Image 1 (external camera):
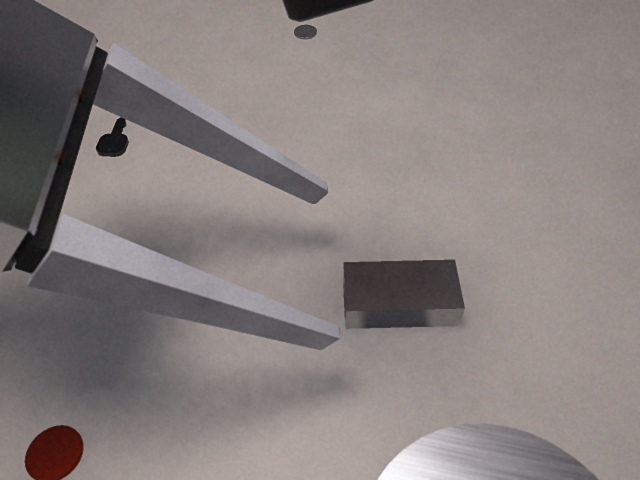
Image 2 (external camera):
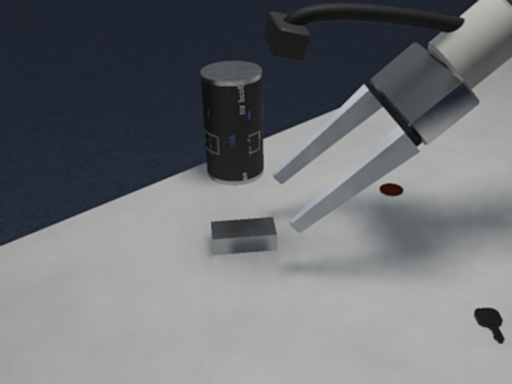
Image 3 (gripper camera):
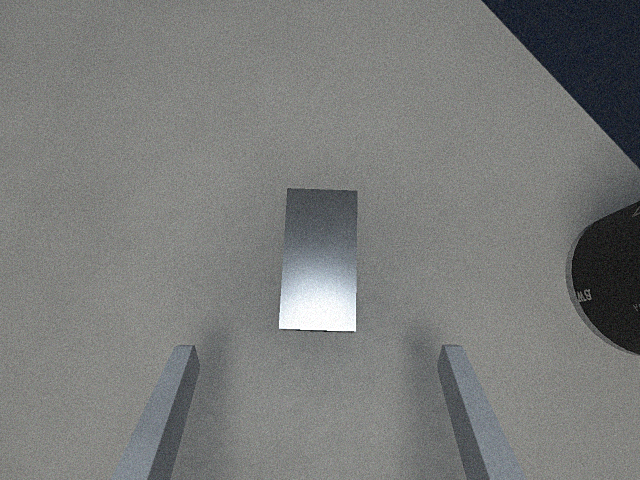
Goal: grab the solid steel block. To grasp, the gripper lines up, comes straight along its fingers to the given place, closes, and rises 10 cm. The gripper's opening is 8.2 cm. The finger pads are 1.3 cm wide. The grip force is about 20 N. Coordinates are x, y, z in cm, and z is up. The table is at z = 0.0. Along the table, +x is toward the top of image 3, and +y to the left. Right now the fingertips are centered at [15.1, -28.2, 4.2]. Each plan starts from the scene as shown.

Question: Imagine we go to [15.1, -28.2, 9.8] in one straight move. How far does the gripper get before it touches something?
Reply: All the way

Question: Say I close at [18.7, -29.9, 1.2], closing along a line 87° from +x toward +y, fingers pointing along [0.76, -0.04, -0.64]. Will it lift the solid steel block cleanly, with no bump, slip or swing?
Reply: Yes

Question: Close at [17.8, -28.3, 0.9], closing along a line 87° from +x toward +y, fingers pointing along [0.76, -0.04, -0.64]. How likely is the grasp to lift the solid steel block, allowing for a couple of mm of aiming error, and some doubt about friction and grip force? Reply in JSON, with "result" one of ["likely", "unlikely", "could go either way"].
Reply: {"result": "likely"}
